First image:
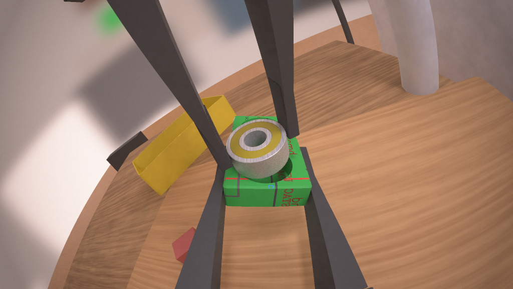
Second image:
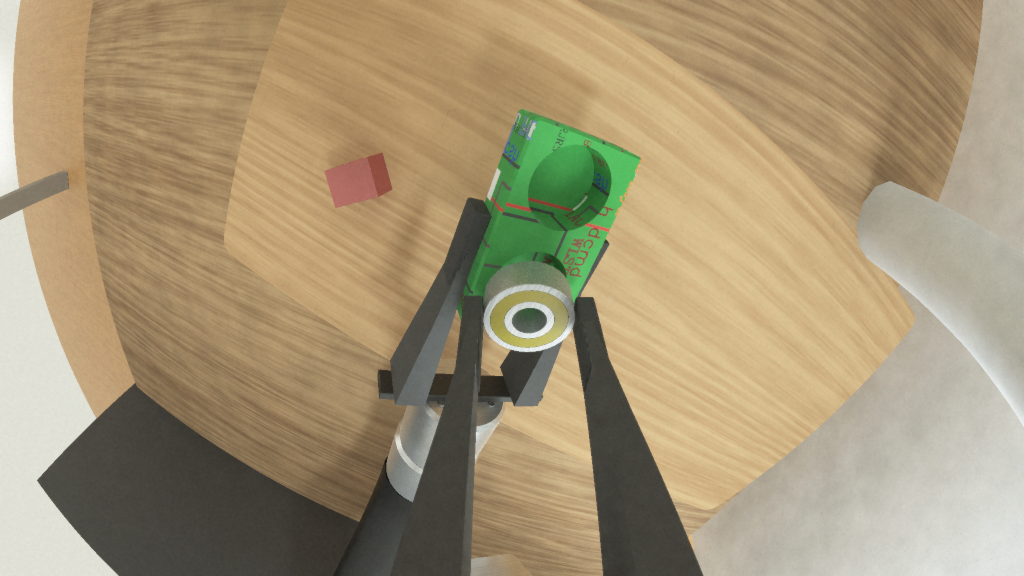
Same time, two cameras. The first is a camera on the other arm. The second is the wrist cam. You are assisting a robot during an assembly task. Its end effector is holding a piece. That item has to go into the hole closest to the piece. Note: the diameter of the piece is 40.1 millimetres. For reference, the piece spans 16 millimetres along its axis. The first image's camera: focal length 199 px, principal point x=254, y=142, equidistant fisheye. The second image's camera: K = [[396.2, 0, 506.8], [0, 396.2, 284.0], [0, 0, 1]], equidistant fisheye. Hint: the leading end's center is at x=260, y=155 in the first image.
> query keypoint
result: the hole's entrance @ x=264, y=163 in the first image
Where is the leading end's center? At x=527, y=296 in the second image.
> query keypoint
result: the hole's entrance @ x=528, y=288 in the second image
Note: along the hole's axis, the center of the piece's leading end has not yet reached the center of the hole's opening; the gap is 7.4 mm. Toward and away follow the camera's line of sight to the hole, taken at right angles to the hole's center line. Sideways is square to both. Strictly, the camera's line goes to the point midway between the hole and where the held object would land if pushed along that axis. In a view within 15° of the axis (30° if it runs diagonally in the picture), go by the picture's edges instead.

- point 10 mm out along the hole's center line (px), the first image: x=265, y=152
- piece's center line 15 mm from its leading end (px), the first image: x=255, y=139
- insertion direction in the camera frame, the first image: [-0.02, 0.83, 0.56]
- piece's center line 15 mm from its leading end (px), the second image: x=529, y=319
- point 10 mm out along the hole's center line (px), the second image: x=535, y=300
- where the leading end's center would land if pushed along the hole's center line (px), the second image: x=522, y=287
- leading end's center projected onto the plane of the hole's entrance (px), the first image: x=260, y=163
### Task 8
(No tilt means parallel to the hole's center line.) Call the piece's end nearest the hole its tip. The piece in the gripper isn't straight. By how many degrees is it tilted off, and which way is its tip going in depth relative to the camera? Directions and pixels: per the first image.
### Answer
11°, tip away from the camera
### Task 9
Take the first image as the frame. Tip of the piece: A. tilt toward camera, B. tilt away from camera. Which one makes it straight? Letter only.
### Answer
A
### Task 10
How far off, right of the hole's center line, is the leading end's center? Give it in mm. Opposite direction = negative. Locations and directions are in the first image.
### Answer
-3.3
